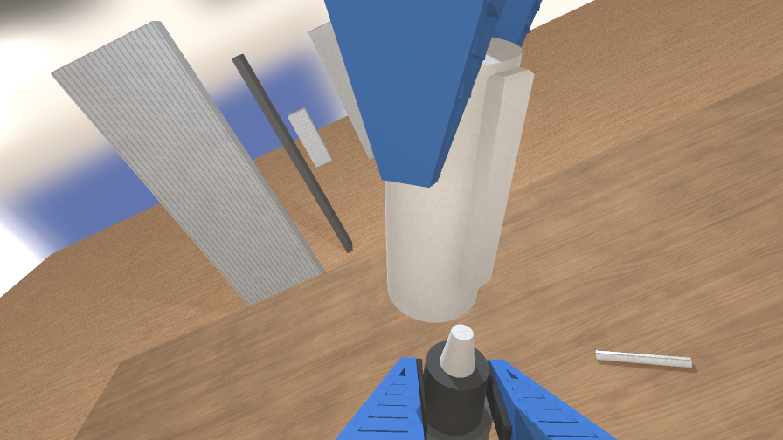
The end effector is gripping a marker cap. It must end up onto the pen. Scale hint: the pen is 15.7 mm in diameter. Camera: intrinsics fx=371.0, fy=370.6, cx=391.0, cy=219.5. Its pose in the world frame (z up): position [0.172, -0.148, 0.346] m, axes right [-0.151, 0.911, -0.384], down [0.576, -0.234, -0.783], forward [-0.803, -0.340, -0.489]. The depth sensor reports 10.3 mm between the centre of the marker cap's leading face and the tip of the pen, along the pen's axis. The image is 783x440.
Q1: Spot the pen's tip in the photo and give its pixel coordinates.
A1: (462, 332)
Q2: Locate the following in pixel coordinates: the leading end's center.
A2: (431, 287)
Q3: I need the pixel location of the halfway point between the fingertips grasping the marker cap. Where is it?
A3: (439, 161)
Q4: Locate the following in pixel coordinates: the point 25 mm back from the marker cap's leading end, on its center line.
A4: (439, 184)
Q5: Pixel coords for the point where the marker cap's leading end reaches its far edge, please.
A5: (437, 257)
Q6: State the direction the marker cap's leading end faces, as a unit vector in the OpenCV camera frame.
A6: [0.01, 0.80, 0.60]
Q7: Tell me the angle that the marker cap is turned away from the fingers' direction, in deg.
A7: 18 deg
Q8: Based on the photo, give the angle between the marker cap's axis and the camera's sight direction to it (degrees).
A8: 43 deg
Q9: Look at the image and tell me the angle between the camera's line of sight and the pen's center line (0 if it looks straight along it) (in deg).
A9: 48 deg
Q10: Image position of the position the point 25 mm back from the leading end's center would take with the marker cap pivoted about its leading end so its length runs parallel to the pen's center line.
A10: (444, 173)
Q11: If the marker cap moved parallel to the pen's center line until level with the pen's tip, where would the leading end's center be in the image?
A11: (427, 324)
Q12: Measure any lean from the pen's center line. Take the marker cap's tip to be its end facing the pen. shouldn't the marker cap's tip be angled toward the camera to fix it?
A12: yes
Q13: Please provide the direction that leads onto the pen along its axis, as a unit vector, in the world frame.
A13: [0.15, -0.40, -0.90]
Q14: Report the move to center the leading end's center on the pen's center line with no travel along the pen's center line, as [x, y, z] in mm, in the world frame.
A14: [0.8, 6.9, -2.9]
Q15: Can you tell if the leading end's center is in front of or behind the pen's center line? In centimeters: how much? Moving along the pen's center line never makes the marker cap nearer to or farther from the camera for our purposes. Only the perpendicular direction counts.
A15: 0.0 cm
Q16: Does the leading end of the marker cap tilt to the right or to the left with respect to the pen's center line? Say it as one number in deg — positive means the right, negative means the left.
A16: +1
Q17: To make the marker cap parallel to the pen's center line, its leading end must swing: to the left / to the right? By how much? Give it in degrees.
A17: left, 1 deg
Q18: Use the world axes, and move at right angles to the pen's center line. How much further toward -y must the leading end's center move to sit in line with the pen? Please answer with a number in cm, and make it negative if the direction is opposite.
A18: -0.7
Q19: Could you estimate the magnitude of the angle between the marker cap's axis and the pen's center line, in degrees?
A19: 10 deg
